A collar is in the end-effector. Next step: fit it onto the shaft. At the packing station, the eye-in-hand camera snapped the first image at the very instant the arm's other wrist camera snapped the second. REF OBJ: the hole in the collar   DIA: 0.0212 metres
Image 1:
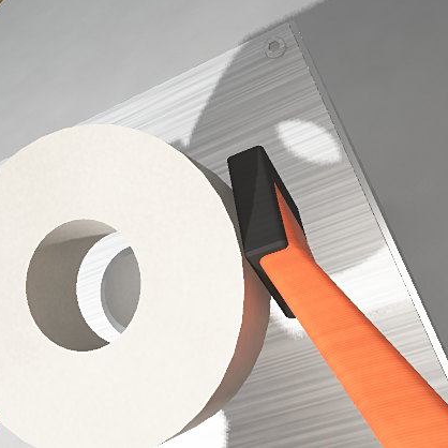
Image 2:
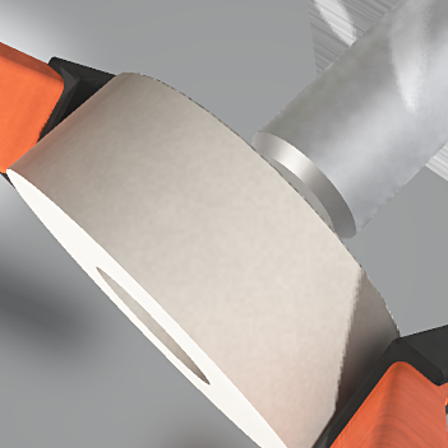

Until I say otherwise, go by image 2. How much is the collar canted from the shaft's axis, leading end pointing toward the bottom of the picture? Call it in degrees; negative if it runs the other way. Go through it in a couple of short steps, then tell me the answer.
Leading end at x=251, y=232
10 mm back along its center line: x=197, y=283
If it were straight, that would be at x=197, y=283
The difference has a component of 0.2 px toward the top of the picture
At about 7.62 px/mm, that's 0.2 / 7.62 = 0.0 mm
Its tail end leans asin(0.0 / 10) = 0° that way
=> 0

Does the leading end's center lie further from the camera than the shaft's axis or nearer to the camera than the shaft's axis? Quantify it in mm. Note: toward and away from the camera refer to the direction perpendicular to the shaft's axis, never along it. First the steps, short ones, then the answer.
Image 2: leading end at x=251, y=232, shaft at x=292, y=197
Image 1: leading end at x=126, y=287, shaft at x=139, y=291
Let g be the gap along the axis, d the offset away from image 2's camera, and s the offset downward in image 2
s ≈ -0.4 mm
In image 2 it looks 7.2 mm out along the axis: 0.95 g + 0.3 d = 7.2
In image 1 it looks -0.7 mm across the axis (down is positive): -1.0 d - 0.08 s = -0.7
Solving: g = 7.3 mm, d = 0.7 mm
=> further, 0.7 mm

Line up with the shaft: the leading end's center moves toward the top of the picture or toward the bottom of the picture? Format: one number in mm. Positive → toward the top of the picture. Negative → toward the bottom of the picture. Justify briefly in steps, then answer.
Leading end at x=251, y=232, shaft at x=292, y=197
Gap along the axis ≈ 7.3 mm
Pushed straight on, it lands at x=289, y=195
Its miss has a component of 3.0 px toward the top of the picture
Scale that way ≈ 7.39 px/mm
Offset = 3.0 / 7.39 = 0.4 mm
=> -0.4

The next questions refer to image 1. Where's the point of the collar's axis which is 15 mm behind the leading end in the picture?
x=89, y=284

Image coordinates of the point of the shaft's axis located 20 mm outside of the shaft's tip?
x=93, y=288

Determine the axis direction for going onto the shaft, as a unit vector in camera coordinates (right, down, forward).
[0.45, 0.20, 0.87]

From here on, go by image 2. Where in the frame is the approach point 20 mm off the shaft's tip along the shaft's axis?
x=185, y=299

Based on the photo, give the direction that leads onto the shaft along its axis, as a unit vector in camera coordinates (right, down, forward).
[0.70, -0.68, 0.20]

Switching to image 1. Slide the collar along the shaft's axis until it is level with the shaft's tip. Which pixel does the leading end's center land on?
x=141, y=288
